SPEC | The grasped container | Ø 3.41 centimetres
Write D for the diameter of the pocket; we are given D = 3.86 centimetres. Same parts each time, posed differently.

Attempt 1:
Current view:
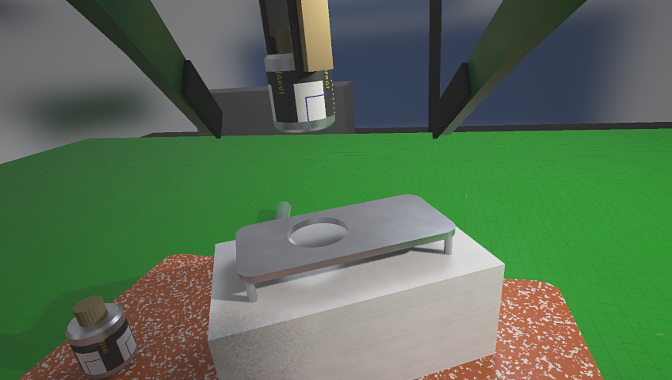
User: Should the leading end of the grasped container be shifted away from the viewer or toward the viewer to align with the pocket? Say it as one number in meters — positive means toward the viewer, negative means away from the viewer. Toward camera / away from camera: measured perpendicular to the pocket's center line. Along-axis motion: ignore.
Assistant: 0.000

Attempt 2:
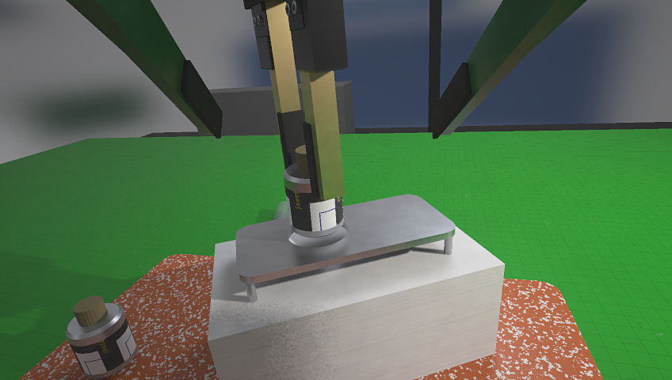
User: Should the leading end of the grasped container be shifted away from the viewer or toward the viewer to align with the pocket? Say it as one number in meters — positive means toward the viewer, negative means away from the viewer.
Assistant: 0.003

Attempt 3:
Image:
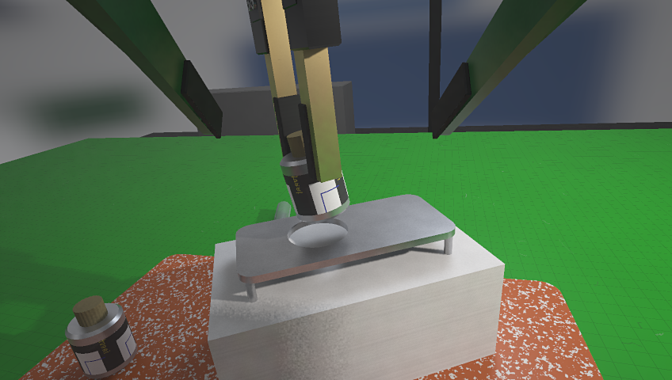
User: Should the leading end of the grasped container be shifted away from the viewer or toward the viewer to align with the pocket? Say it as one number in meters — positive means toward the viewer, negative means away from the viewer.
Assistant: 0.002

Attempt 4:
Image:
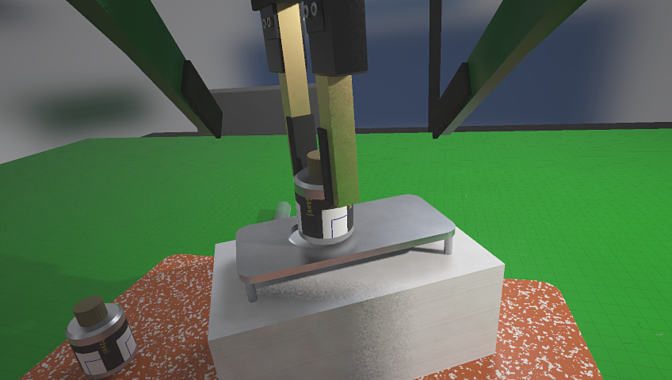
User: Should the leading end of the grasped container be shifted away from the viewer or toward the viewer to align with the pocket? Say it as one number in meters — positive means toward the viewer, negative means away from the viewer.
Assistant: -0.004
